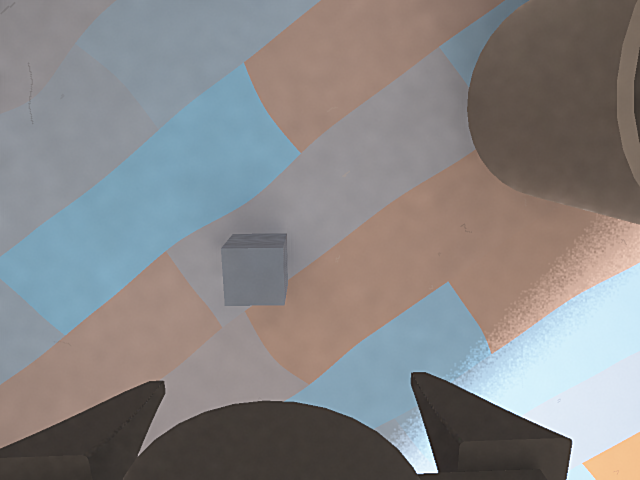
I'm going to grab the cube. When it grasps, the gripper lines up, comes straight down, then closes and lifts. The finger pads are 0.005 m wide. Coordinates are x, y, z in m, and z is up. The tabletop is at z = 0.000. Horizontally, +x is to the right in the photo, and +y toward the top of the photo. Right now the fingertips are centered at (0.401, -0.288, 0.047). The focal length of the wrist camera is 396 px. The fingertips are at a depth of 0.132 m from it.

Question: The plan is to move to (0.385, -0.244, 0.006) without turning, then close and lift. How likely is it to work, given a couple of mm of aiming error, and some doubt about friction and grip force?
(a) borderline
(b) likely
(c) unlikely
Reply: a
